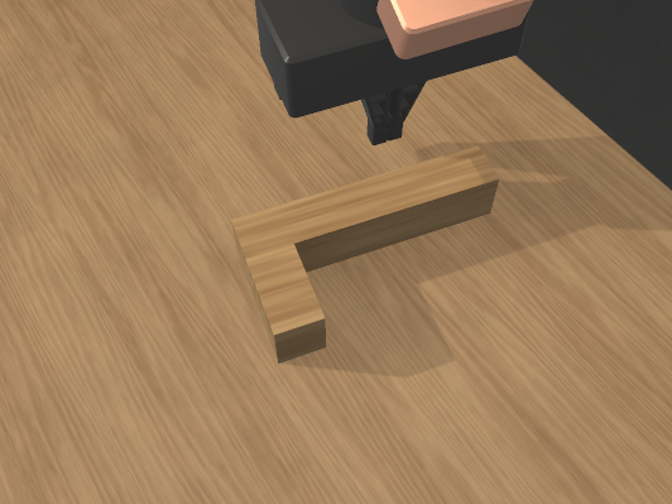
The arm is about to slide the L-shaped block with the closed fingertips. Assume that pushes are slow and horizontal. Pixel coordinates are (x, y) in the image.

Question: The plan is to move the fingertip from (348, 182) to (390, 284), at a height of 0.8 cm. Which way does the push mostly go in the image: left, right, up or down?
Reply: down

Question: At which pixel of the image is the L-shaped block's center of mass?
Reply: (347, 236)

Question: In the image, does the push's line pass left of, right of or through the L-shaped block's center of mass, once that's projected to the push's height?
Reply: Right of it

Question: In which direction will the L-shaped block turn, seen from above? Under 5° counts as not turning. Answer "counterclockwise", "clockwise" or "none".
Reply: clockwise
